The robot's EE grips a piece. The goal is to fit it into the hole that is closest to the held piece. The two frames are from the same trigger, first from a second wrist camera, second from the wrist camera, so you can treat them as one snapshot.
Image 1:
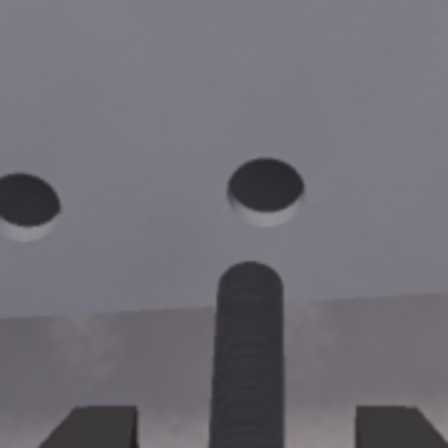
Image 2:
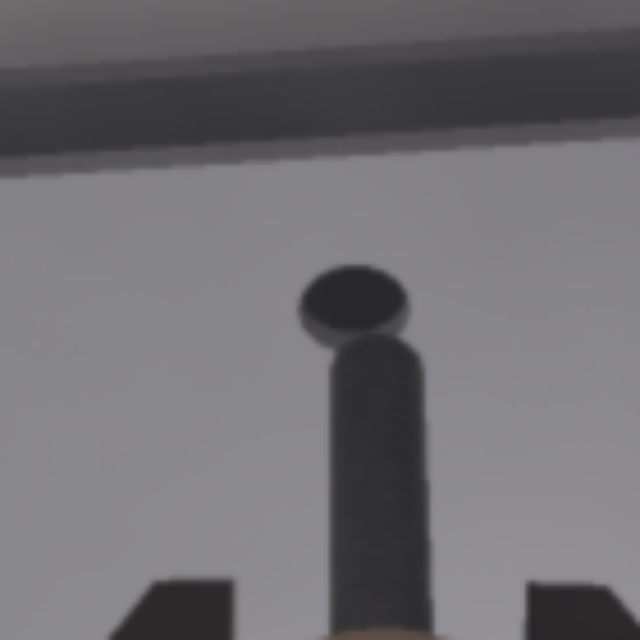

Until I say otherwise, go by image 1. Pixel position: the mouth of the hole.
[266, 192]

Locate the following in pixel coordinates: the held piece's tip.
[250, 285]

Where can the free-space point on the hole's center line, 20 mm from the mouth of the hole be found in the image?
[261, 312]

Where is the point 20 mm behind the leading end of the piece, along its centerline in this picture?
[247, 429]

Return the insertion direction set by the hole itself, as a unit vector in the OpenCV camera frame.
[0.01, -0.32, 0.95]

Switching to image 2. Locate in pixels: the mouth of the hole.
[354, 309]

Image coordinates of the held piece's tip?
[376, 364]

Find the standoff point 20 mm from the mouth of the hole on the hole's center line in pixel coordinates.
[359, 496]

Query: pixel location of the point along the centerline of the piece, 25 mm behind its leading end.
[381, 623]

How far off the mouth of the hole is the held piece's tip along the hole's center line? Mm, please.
11 mm

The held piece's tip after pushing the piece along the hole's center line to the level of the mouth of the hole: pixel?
[373, 269]

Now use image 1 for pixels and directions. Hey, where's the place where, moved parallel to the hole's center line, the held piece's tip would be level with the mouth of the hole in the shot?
[253, 222]

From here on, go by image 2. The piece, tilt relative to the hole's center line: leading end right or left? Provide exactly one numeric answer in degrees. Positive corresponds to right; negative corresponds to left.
1

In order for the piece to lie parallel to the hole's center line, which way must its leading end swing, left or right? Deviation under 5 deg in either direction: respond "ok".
ok

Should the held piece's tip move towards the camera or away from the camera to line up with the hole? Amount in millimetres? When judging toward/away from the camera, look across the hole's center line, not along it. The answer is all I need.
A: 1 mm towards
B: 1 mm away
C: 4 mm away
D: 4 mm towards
C

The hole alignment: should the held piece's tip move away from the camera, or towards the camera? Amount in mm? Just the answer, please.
away, 4 mm

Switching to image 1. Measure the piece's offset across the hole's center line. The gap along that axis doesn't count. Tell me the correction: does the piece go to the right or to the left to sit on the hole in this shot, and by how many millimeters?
To the right, 1 millimeter

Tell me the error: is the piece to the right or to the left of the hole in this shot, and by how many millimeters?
To the left, 1 millimeter
